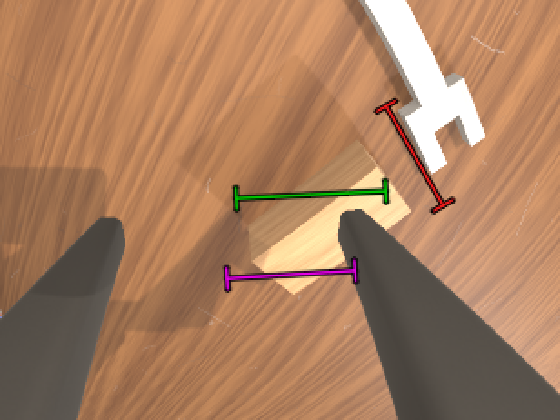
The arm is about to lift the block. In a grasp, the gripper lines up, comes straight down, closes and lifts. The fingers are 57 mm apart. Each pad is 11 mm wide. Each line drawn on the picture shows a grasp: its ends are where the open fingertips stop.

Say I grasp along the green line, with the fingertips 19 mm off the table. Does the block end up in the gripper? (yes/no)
no
